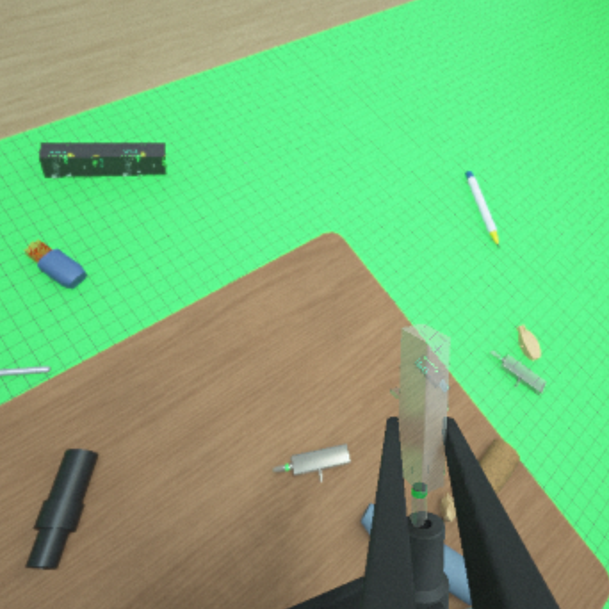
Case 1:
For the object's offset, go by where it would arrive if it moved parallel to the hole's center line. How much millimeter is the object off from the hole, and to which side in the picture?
1 mm to the left

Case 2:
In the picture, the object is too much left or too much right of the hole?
Too much left

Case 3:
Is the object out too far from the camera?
No

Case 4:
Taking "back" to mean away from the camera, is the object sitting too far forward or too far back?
too far forward

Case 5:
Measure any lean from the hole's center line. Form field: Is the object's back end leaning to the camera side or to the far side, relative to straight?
The back end leans 3° to the camera side.
